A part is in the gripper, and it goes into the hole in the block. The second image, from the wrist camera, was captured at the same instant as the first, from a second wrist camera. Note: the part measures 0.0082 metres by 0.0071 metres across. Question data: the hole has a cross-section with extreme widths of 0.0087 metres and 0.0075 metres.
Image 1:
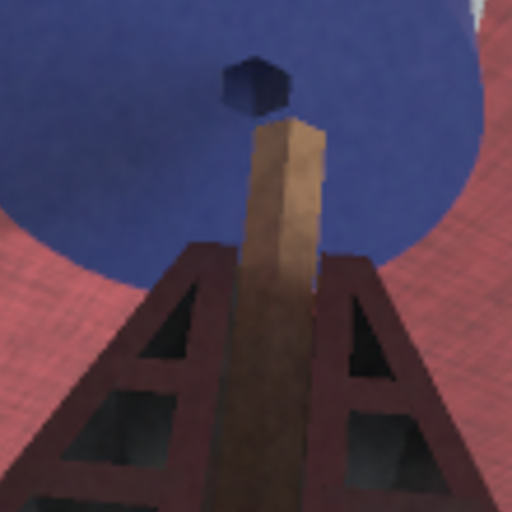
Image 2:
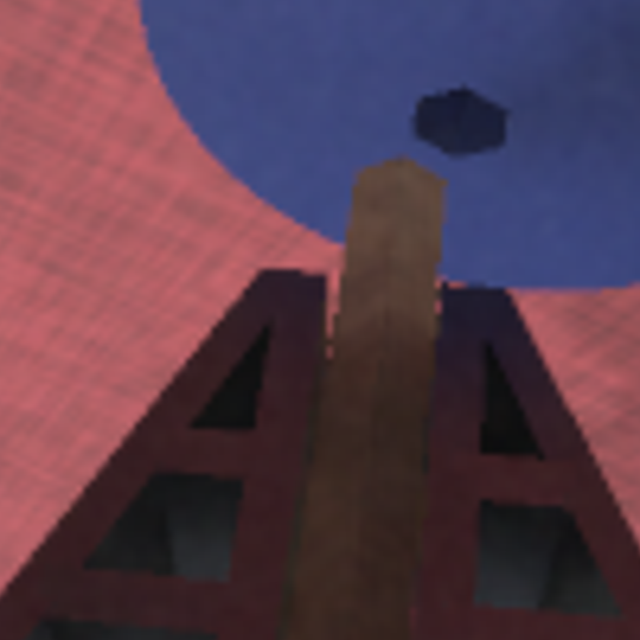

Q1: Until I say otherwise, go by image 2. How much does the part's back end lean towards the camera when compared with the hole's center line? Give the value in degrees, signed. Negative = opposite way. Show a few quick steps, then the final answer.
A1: If it were straight, the part would be seen about 52° from end-on
It's seen about 40° from end-on
Its back end leans 52 - 40 = 12° towards the camera, so its leading end points away from the camera
Answer: 12
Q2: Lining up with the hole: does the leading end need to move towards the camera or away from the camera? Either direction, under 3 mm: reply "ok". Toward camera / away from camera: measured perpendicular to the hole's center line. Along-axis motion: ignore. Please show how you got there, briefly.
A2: Image 2: leading end at (399, 194), hole at (460, 123)
Image 1: leading end at (289, 140), hole at (254, 88)
Let g be the gap along the axis, d the offset away from image 2's camera, and s the offset to the right in image 2
s ≈ -3.9 mm
In image 2 it looks 6.0 mm out along the axis: 0.75 g + 0.66 d + 0.01 s = 6.0
In image 1 it looks 4.9 mm out along the axis: 0.65 g - 0.76 d - 0.02 s = 4.9
Solving: g = 7.8 mm, d = 0.3 mm
Answer: ok
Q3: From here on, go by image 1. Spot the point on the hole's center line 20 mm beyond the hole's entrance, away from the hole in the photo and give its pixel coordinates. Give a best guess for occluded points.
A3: (247, 229)
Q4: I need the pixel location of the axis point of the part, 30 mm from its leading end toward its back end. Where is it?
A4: (265, 415)
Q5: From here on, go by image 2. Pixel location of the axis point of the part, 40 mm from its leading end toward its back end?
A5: (349, 625)
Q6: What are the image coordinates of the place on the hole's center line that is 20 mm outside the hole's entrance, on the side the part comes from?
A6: (429, 328)
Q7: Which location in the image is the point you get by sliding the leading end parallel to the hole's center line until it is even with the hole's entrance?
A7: (412, 119)
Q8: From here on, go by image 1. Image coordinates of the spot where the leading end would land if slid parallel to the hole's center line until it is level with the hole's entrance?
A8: (291, 88)
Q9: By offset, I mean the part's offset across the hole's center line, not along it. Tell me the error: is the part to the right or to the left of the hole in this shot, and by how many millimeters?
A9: To the right, 3.9 millimeters
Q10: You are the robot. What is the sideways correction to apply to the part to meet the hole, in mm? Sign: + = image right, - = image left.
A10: -3.9 mm
